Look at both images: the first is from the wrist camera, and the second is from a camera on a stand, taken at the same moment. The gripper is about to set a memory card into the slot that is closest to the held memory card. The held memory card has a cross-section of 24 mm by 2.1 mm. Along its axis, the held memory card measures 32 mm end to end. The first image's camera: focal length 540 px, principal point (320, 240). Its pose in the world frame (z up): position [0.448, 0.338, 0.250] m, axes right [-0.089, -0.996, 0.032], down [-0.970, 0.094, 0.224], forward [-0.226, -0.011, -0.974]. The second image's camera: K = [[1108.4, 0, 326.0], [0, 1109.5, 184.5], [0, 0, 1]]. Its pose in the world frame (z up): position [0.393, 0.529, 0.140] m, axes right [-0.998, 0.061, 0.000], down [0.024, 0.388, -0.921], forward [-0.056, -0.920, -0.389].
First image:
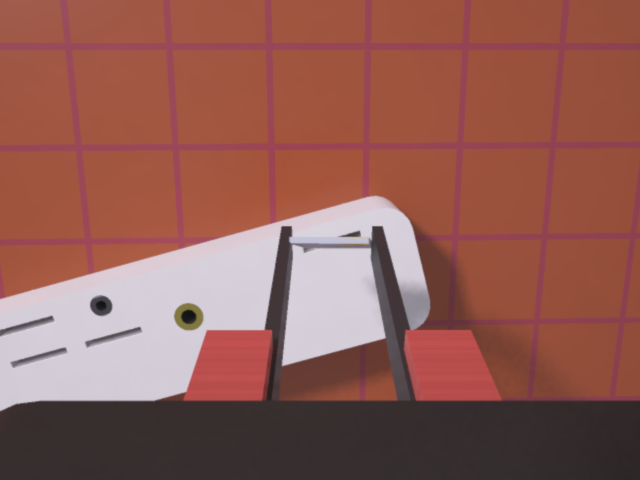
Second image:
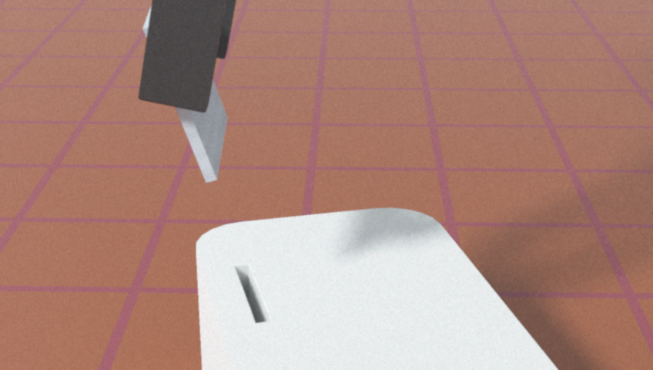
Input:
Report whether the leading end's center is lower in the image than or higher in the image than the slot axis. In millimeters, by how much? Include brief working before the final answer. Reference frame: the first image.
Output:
Leading end at (338, 245), slot at (332, 242)
Gap along the axis ≈ 30.4 mm
Pushed straight in, it lands at (333, 228)
Its miss has a component of 13.9 px toward the top of the picture
Scale that way ≈ 2.36 px/mm
Offset = 13.9 / 2.36 = 5.9 mm
So: 5.9 mm higher

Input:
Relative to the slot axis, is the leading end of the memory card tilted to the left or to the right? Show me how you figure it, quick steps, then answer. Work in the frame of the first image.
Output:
Leading end at (338, 245)
30 mm back along its center line: (329, 240)
If it were straight, that would be at (345, 268)
The difference has a component of 15.2 px to the left
At about 3.3 px/mm, that's 15.2 / 3.3 = 4.6 mm
Its rear end leans asin(4.6 / 30) = 9° that way, so its leading end points to the right
So: Right

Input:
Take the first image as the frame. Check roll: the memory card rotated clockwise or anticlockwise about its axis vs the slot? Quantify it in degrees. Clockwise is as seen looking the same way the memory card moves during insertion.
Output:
15° clockwise

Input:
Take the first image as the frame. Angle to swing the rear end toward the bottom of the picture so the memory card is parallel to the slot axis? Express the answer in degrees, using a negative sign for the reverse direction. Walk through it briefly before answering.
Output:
Leading end at (338, 245)
30 mm back along its center line: (329, 240)
If it were straight, that would be at (345, 268)
The difference has a component of 26.7 px toward the top of the picture
At about 3.2 px/mm, that's 26.7 / 3.2 = 8.3 mm
Its rear end leans asin(8.3 / 30) = 16° that way, so its leading end points toward the bottom of the picture
So: 16
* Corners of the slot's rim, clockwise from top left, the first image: (302, 246), (360, 230), (361, 237), (304, 253)
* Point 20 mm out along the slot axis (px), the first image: (334, 254)
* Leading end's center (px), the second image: (217, 149)
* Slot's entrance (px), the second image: (252, 291)
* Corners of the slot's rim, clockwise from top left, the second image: (234, 265), (248, 263), (271, 320), (256, 322)
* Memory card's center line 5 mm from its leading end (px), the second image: (208, 127)
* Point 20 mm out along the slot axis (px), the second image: (249, 200)
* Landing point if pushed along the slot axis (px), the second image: (223, 289)

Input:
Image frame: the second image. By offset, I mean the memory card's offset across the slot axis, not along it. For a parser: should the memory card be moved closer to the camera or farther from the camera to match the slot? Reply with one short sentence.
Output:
It should be moved closer to the camera.

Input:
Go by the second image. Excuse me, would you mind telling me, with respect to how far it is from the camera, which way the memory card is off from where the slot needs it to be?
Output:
Too far from the camera
